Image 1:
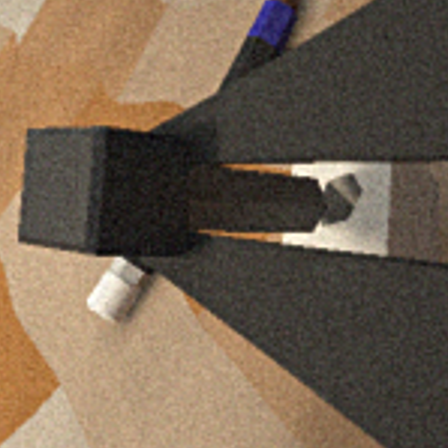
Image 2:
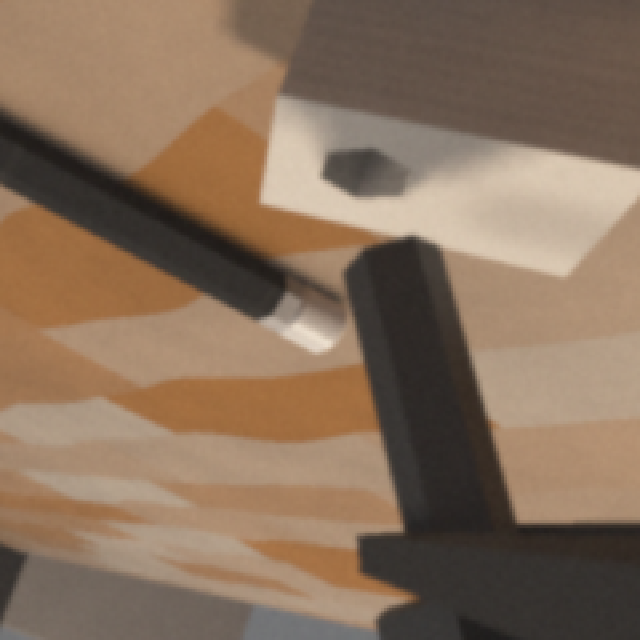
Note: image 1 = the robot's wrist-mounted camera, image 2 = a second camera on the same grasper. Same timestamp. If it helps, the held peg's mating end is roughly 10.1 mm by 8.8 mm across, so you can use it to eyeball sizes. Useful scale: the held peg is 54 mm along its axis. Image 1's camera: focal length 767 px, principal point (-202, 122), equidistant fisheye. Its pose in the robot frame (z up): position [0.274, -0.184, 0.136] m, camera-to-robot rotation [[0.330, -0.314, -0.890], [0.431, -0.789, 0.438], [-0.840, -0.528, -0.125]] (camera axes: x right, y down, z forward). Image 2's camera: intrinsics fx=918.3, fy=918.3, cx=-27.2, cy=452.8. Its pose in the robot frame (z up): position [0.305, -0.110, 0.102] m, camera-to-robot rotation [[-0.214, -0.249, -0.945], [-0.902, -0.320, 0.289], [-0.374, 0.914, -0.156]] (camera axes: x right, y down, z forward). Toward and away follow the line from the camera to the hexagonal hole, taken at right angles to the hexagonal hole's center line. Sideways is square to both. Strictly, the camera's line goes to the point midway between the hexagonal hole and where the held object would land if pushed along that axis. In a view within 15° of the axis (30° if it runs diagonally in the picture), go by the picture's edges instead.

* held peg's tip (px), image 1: (303, 204)
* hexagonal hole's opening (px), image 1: (337, 199)
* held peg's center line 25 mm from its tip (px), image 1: (211, 198)
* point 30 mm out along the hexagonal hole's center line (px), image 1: (231, 102)
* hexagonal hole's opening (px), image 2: (364, 174)
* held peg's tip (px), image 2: (389, 257)
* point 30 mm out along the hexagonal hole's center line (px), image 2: (278, 417)
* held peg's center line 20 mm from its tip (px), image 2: (433, 427)
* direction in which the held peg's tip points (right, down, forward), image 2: [-0.09, -0.95, 0.31]
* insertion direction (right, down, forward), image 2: [0.37, -0.91, 0.16]
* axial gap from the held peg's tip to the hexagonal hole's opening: 8.3 mm
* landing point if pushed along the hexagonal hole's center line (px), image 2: (412, 191)
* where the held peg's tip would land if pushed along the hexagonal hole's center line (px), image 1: (329, 229)
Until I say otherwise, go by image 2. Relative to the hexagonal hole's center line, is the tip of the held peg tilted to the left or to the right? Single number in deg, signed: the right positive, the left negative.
-28
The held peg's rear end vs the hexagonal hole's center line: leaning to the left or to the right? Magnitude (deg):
28 degrees right
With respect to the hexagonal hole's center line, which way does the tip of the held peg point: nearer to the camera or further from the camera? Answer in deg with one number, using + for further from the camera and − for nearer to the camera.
1
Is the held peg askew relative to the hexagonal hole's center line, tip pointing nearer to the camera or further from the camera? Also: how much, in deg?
1 degree further
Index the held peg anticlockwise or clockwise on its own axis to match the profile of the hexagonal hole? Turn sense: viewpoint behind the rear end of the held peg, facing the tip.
anticlockwise
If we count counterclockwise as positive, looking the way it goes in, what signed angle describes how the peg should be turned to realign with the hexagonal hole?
16°
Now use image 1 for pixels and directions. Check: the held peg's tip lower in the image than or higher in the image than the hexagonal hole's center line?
lower
